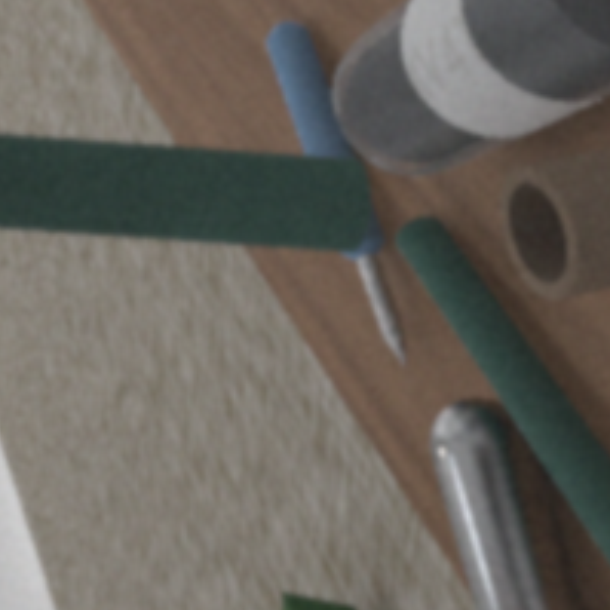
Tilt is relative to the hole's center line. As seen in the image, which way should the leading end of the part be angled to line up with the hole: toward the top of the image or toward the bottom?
top

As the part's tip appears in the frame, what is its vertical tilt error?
Tip tilted down

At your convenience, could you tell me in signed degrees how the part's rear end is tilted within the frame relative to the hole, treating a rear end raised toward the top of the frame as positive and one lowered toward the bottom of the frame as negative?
+15°

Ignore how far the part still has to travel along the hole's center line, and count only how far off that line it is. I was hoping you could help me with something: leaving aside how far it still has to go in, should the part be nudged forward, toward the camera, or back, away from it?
forward

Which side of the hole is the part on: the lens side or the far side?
the far side

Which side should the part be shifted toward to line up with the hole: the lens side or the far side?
the lens side

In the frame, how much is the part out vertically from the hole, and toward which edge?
4.8 mm, toward the top edge

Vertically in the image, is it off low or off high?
High
